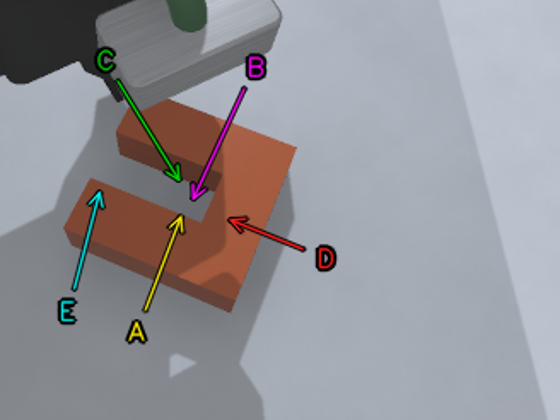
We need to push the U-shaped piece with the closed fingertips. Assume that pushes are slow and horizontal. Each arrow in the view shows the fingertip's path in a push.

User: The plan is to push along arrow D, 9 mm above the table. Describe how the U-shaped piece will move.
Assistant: It slides along with almost no turn.
